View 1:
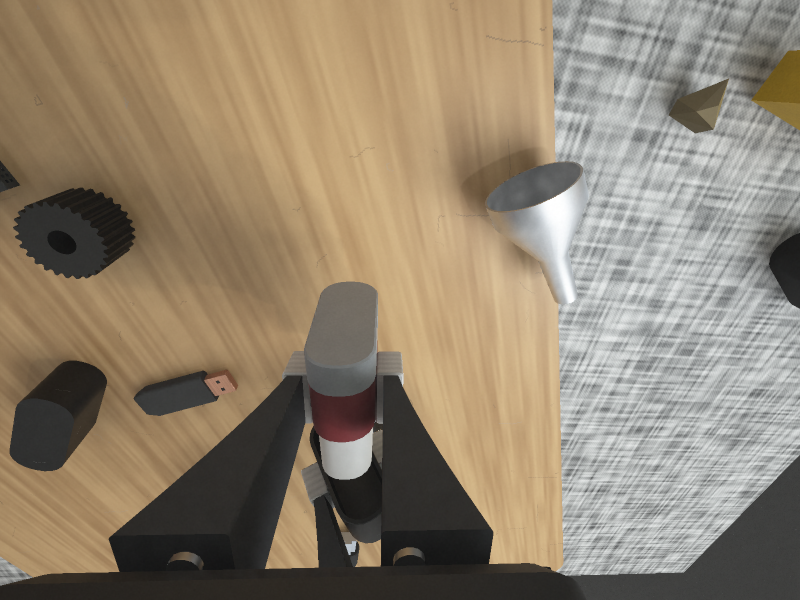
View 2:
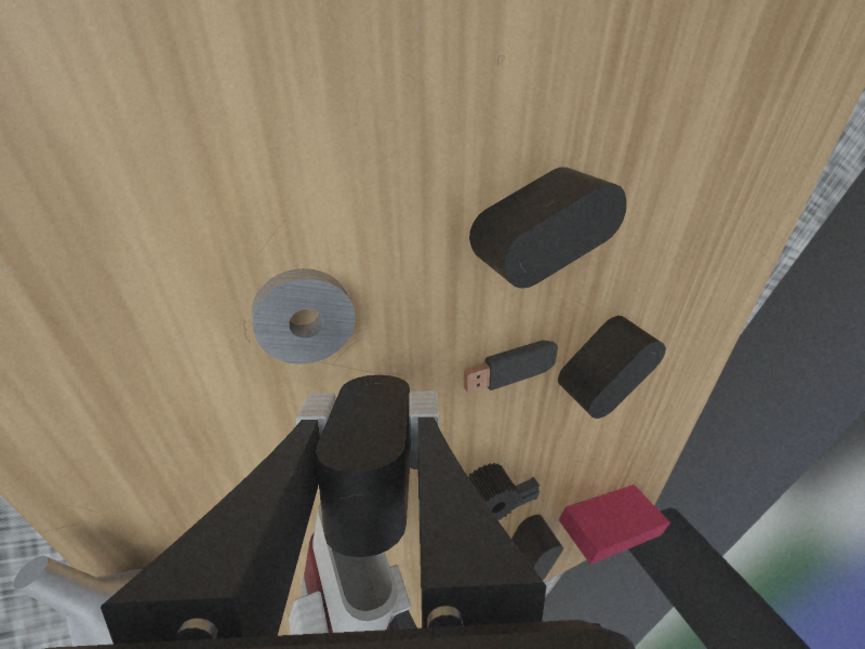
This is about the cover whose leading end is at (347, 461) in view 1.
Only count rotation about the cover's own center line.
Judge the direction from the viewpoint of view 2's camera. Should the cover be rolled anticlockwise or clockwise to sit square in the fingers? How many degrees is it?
anticlockwise, 2 degrees

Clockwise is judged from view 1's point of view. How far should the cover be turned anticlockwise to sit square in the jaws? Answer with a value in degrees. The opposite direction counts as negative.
-2

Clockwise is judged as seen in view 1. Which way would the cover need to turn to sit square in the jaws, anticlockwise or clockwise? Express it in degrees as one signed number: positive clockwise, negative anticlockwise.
2
